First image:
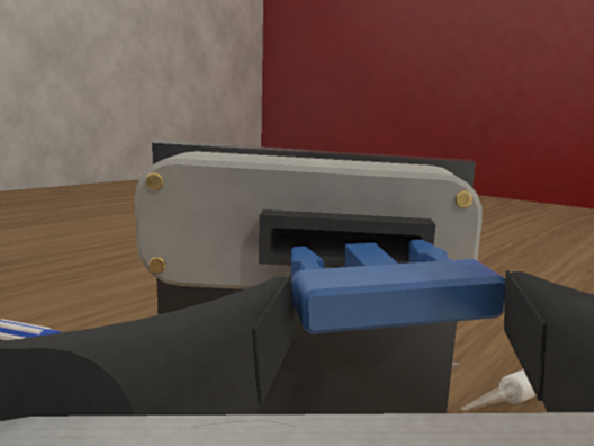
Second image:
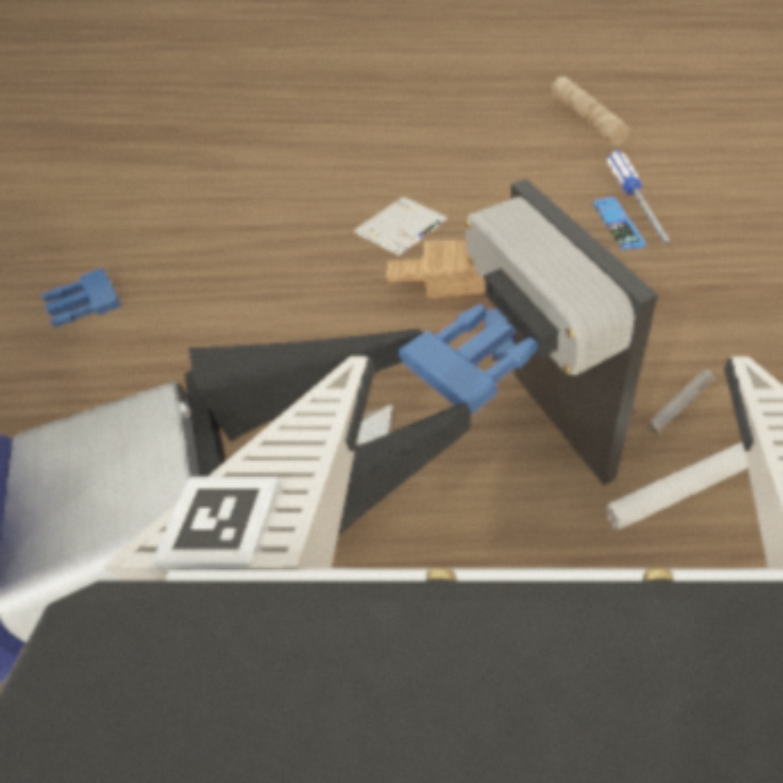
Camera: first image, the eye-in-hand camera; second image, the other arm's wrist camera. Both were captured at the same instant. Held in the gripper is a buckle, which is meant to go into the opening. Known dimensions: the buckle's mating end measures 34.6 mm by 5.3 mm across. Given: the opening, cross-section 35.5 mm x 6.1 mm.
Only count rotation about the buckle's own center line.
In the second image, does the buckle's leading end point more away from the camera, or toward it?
away

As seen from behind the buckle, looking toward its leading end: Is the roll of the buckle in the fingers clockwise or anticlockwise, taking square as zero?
clockwise

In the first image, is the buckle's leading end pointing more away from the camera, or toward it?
away

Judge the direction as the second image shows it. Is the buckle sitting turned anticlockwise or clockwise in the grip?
clockwise

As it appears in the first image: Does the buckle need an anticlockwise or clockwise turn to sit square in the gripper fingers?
anticlockwise
